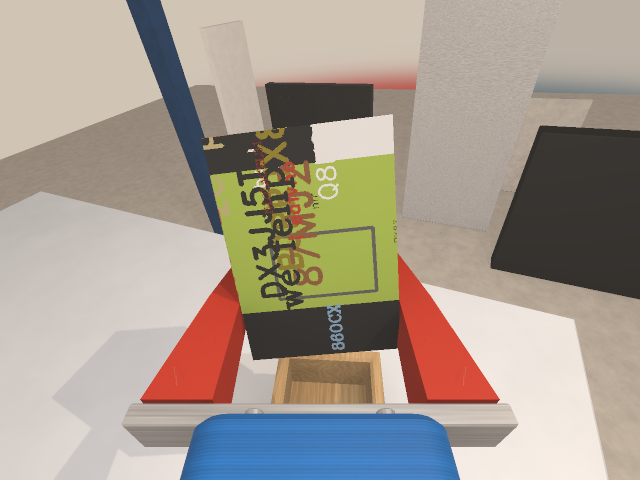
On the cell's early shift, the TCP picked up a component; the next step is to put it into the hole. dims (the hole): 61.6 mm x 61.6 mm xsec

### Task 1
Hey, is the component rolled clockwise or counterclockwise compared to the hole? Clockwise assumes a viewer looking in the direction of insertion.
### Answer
counterclockwise

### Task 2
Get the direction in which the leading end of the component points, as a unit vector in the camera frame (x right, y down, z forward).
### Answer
[0.12, 0.94, 0.33]

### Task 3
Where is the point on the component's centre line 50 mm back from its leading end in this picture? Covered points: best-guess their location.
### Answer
(313, 214)

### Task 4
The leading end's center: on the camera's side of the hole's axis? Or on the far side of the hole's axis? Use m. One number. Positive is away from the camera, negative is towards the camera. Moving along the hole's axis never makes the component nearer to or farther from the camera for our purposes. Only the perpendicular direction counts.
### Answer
0.0006

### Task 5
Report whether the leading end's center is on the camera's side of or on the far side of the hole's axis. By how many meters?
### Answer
far side, 0.0006 m

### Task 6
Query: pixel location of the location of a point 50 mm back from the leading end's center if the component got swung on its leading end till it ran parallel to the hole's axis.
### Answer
(327, 232)

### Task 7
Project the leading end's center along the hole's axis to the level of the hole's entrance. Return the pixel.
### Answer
(324, 399)

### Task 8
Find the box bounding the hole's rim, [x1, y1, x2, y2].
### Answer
[276, 356, 377, 456]

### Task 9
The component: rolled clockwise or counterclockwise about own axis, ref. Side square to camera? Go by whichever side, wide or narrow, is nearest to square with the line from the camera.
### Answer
clockwise

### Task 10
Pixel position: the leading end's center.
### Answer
(326, 312)

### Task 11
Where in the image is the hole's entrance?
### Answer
(328, 400)

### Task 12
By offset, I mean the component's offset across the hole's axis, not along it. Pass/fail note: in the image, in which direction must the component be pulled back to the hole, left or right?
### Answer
Right

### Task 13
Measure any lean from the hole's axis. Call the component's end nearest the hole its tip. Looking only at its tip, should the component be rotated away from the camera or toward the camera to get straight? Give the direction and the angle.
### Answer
Away from the camera, 20°

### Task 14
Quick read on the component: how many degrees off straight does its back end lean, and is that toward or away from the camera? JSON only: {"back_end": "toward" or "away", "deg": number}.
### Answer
{"back_end": "away", "deg": 20}

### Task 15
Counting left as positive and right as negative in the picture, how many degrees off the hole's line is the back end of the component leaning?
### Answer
8°

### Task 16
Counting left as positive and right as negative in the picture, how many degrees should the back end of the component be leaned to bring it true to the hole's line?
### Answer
-8°

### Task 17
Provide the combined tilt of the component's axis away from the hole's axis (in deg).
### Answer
21°
